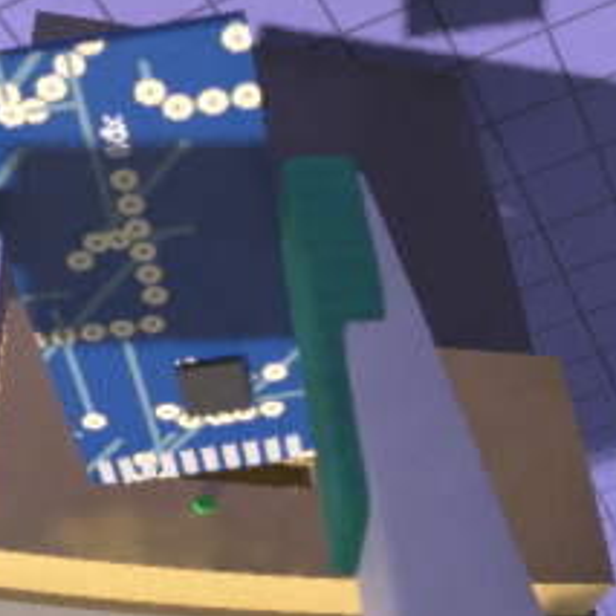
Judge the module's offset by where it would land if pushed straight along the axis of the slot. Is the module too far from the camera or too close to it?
Too close to the camera, by 4.3 mm.
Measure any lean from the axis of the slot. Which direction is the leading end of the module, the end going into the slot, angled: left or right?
right
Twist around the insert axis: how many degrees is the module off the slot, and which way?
2.1°, counterclockwise
